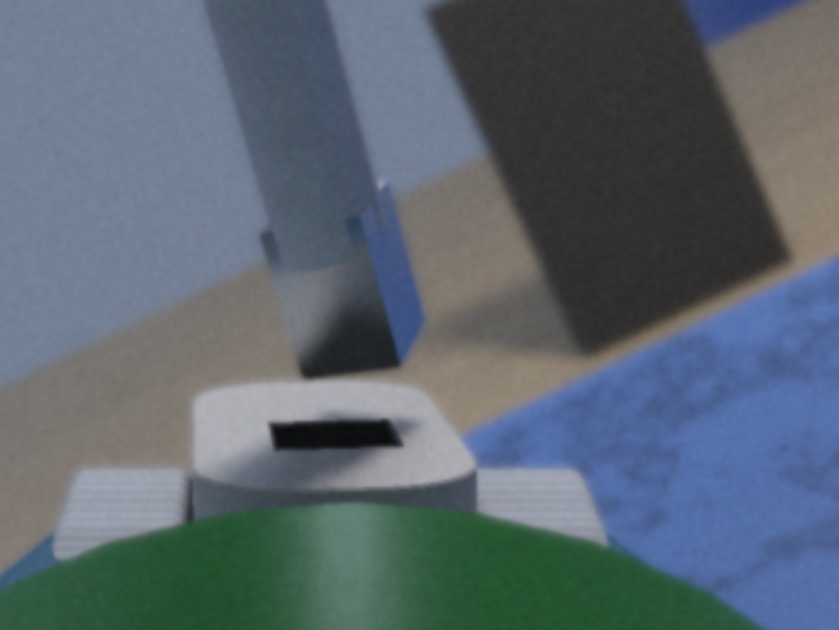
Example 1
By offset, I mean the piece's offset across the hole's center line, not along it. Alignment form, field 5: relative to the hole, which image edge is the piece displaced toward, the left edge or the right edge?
Right edge

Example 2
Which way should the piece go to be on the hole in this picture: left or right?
left

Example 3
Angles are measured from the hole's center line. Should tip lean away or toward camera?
toward

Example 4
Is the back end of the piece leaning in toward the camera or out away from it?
toward

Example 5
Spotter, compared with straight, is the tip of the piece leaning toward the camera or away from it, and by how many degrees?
Away from the camera, 12°

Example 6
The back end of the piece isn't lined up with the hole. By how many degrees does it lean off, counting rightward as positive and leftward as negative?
-14°

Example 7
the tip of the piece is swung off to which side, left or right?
right

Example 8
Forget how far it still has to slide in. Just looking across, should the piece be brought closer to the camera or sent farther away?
closer

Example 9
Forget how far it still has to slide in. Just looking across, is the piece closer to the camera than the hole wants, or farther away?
farther away

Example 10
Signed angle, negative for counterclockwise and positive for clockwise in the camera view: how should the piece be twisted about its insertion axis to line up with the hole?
-24°

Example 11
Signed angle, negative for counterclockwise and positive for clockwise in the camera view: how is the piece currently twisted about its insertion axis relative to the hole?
24°

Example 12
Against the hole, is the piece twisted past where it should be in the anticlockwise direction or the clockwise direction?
clockwise
